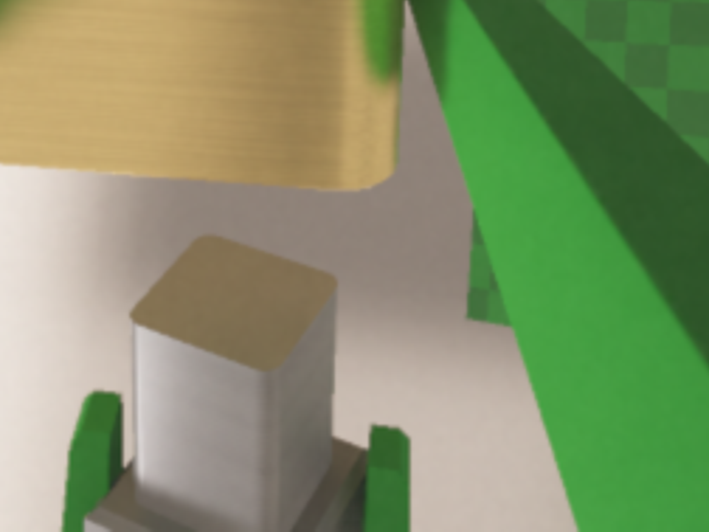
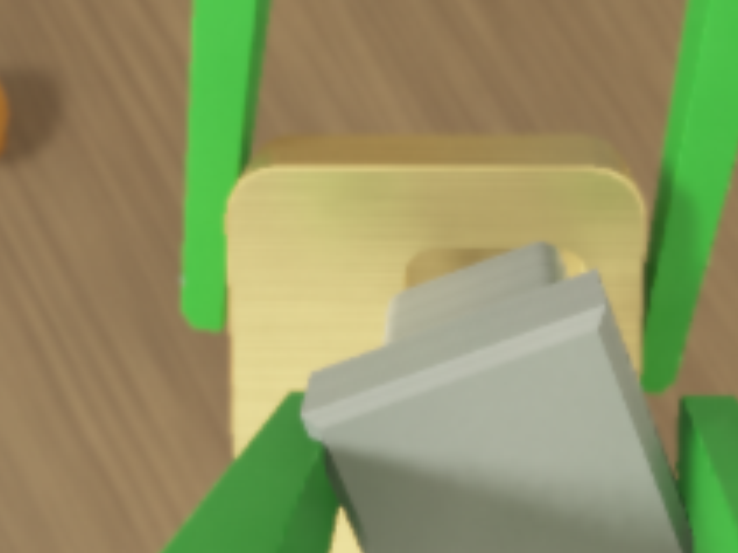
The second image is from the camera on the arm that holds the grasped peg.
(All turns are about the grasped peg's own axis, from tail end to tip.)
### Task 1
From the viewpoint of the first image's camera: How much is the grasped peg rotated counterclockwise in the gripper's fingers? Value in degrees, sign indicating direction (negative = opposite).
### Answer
-21

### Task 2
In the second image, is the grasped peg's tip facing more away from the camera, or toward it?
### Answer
away

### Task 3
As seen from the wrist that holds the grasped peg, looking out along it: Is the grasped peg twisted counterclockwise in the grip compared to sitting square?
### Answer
yes

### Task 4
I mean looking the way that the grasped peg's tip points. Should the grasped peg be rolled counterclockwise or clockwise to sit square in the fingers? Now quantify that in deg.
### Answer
clockwise, 21°

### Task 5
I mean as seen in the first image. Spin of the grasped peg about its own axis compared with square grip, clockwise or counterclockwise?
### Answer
clockwise
